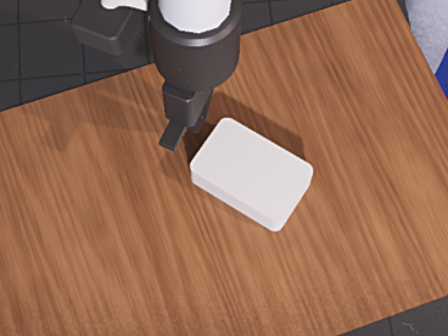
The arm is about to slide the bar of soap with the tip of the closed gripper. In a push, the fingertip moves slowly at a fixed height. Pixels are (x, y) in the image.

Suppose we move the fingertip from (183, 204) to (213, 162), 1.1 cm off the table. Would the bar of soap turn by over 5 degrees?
Yes
